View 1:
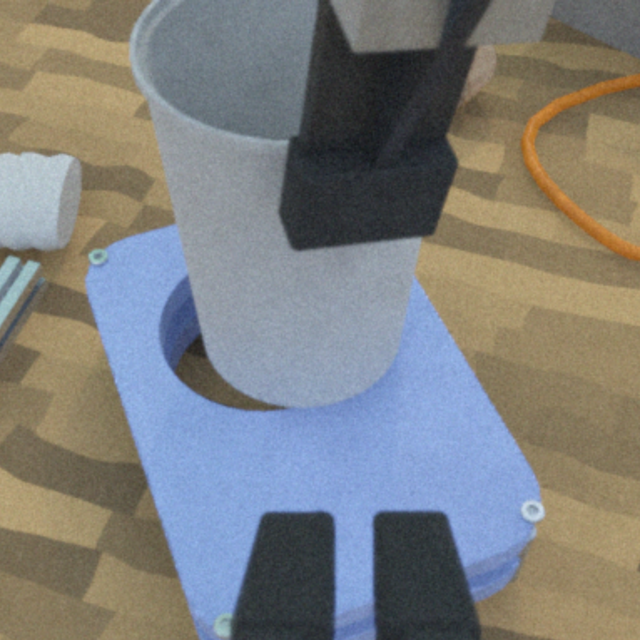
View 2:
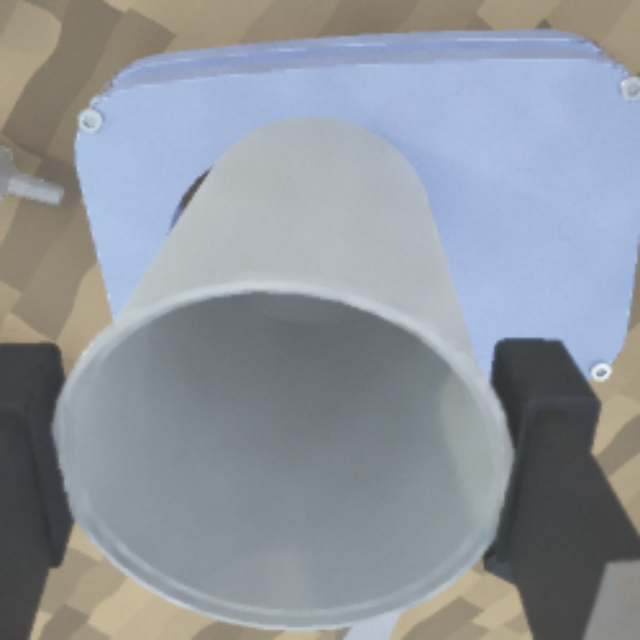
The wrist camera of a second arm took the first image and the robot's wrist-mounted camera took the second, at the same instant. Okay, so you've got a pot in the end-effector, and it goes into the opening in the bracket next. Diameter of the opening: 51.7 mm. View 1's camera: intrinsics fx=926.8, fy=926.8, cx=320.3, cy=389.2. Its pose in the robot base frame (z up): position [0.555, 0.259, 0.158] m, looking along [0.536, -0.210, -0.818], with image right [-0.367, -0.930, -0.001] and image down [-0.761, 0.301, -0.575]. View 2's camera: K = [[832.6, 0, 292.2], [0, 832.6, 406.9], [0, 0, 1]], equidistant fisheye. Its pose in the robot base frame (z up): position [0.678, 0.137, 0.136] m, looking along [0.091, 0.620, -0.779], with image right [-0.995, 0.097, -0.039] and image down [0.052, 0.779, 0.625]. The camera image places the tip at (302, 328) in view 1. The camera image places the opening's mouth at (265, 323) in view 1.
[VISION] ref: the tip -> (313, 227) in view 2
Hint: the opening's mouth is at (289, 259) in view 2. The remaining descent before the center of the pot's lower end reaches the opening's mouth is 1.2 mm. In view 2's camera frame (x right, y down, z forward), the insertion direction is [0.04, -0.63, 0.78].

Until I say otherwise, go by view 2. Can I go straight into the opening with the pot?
No. Swing the pot's tail end 2° to the right, pivoting on its tip. Shift the pot 5 mm to the left and 8 mm further from the camera. Then guide it straight in.
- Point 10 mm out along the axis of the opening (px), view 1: (263, 296)
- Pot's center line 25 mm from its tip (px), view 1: (301, 252)
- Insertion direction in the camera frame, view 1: [0.00, 0.58, 0.82]
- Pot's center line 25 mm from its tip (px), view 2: (305, 287)
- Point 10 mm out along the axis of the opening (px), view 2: (287, 283)
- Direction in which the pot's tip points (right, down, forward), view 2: [0.08, -0.61, 0.79]
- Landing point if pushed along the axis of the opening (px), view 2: (313, 225)
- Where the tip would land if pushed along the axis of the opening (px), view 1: (302, 331)
